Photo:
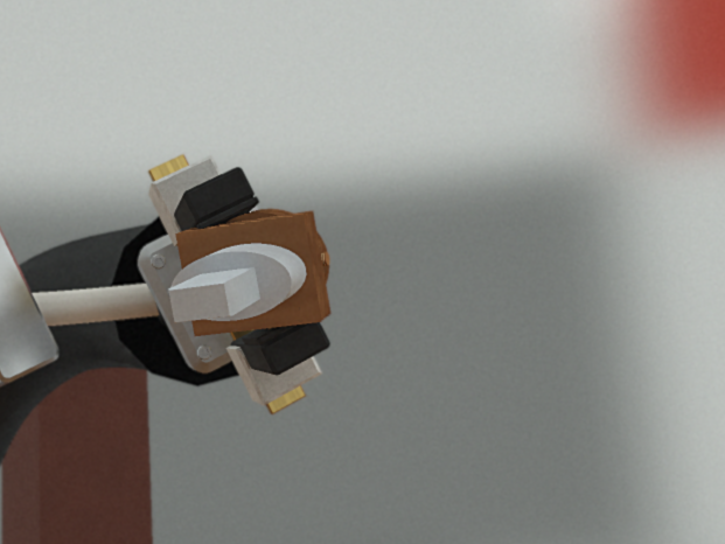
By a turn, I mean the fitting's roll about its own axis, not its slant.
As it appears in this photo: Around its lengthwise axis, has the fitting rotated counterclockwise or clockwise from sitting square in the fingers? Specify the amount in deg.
18° clockwise
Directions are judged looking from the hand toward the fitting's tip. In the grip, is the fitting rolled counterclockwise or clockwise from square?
Counterclockwise
